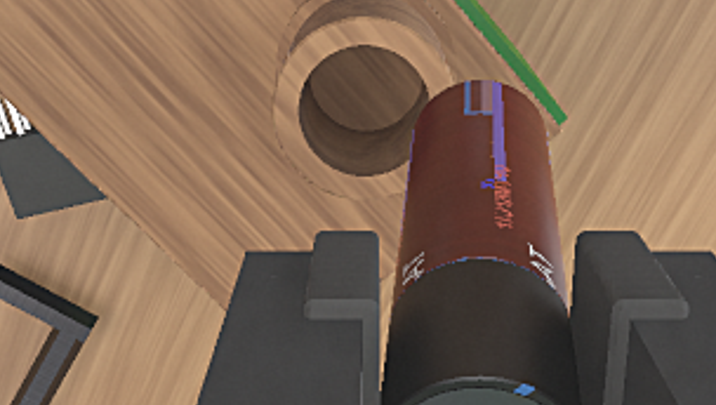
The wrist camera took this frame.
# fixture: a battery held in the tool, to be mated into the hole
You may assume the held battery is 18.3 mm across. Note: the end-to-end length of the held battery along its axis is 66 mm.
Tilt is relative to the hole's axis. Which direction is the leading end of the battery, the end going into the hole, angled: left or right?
right
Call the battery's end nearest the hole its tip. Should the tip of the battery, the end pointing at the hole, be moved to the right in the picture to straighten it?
No
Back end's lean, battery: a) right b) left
b
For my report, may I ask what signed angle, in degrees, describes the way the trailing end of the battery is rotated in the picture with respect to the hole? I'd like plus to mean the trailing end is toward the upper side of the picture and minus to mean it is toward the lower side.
-11°
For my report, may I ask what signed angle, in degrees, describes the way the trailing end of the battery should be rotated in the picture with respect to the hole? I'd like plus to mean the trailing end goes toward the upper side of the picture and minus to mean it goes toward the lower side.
+11°
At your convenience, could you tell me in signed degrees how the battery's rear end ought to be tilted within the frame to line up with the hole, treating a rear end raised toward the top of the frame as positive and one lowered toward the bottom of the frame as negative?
+11°
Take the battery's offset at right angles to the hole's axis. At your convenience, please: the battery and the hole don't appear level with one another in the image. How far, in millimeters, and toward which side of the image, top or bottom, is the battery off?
Toward the bottom, 2.1 mm
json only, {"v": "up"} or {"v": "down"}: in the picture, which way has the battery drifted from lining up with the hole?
{"v": "down"}
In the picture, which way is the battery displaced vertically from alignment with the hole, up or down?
Down
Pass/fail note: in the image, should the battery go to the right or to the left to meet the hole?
To the left
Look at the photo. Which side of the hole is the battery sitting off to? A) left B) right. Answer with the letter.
B
